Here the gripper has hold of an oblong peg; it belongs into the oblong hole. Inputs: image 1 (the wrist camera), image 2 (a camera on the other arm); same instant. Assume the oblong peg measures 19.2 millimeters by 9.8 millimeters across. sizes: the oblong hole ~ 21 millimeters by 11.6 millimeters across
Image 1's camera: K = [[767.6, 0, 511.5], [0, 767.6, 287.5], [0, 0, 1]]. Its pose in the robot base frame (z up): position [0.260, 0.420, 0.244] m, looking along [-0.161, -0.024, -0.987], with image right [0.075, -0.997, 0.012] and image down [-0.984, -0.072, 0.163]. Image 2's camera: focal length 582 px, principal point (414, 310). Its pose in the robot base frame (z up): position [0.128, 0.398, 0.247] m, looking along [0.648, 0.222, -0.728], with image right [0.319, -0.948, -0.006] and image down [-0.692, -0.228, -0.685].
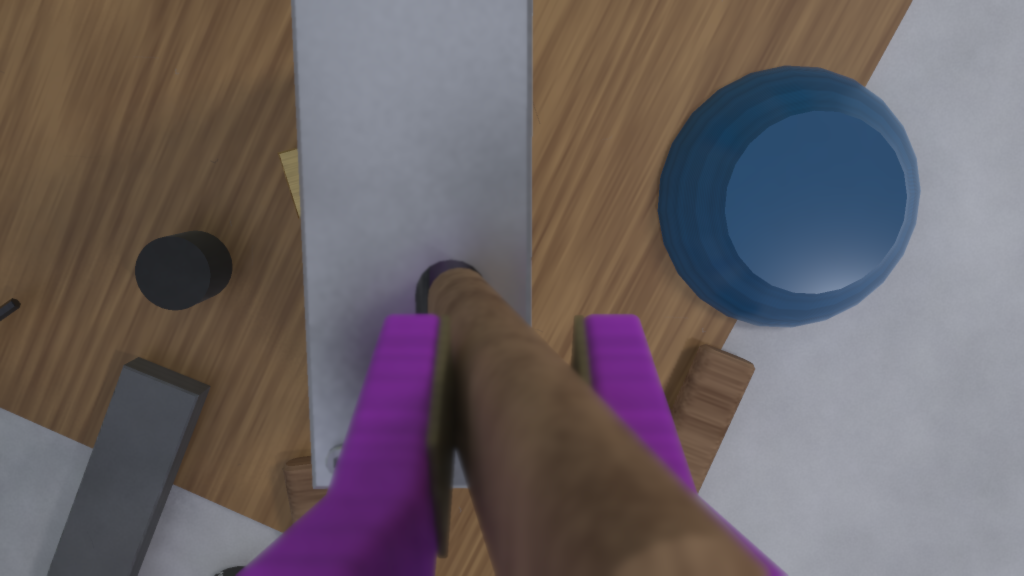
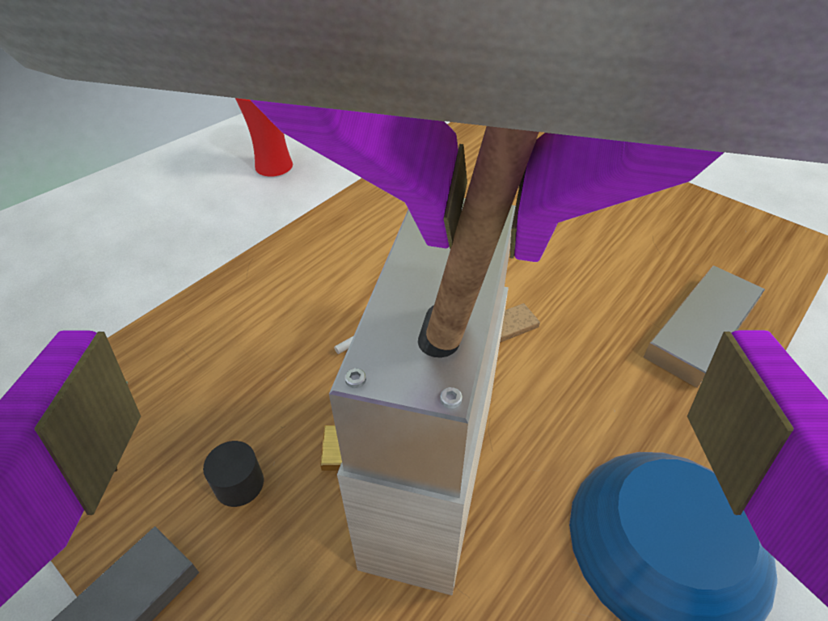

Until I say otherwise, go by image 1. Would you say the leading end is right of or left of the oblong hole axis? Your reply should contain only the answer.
Right
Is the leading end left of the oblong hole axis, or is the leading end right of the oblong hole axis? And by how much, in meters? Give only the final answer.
Right, 0.0012 m
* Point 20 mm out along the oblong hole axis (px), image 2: (444, 277)
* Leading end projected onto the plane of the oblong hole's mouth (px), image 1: (459, 324)
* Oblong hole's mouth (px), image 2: (442, 328)
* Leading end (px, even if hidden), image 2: (446, 325)
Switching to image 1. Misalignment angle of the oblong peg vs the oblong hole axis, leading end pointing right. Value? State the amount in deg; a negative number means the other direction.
-10
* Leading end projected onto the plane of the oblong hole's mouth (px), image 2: (446, 329)
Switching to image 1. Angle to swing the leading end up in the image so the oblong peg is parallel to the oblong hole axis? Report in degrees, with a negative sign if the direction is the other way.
0
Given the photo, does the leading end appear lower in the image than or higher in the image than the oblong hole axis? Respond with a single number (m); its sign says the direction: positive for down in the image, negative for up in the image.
0.0000
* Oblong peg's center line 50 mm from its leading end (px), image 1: (521, 439)
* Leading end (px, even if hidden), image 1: (458, 326)
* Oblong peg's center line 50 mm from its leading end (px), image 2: (494, 180)
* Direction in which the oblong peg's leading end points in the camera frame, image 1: [-0.19, -0.17, 0.97]
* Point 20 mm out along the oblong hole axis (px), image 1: (442, 355)
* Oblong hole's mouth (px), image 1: (451, 324)
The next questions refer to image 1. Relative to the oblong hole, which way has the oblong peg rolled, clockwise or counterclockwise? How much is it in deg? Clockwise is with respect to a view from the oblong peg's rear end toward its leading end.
0°
